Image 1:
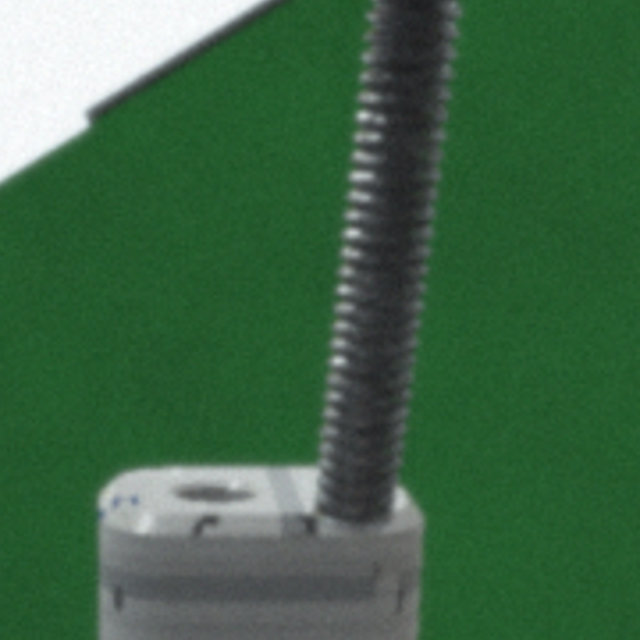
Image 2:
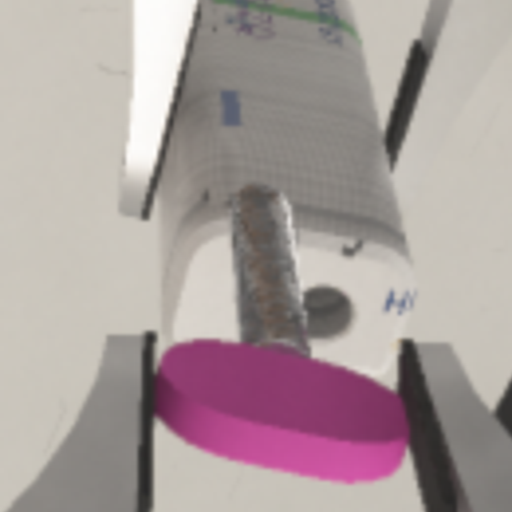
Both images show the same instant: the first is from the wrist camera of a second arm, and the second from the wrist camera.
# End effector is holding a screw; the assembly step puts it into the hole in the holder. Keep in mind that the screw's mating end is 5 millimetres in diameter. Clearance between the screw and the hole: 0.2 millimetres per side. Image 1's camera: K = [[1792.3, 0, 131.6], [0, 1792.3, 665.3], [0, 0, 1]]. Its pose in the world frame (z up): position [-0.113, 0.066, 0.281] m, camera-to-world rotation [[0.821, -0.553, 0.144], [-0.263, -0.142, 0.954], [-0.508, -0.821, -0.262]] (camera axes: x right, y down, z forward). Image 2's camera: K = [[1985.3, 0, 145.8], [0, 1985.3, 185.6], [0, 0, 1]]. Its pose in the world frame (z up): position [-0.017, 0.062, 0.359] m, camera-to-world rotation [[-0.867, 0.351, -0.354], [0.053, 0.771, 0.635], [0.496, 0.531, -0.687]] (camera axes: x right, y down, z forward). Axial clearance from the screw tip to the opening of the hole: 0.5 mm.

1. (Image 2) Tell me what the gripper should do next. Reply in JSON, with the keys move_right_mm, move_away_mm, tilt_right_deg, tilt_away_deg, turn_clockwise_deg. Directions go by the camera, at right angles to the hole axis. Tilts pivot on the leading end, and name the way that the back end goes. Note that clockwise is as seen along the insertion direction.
{"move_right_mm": 4.1, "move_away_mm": 11.3, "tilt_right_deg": 0, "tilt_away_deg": 10, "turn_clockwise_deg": 0}
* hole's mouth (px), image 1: (215, 491)
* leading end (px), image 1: (352, 517)
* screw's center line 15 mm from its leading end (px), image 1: (383, 270)
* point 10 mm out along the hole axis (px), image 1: (218, 336)
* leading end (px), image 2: (258, 210)
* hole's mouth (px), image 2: (321, 314)
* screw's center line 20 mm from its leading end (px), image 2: (269, 305)
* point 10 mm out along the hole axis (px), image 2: (331, 383)
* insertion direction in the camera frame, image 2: [0.00, -0.50, 0.87]
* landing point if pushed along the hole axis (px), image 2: (258, 206)
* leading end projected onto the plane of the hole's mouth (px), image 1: (352, 526)
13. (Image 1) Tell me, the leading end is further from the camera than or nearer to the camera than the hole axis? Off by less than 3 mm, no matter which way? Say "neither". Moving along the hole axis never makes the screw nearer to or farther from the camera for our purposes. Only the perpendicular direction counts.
nearer
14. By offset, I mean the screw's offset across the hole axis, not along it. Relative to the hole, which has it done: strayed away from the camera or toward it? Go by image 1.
toward
